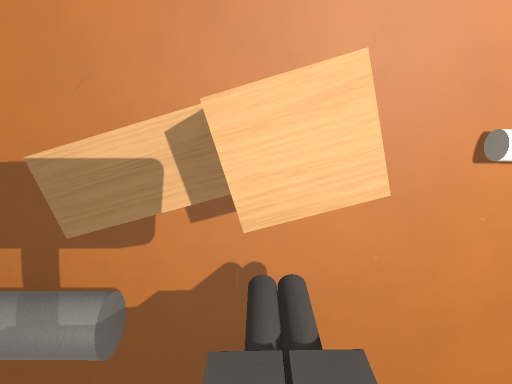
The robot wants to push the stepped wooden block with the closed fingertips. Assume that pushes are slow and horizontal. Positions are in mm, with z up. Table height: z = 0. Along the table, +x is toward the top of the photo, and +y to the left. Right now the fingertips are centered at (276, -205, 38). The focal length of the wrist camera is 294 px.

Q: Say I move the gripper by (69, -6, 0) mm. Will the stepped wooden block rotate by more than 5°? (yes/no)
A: yes
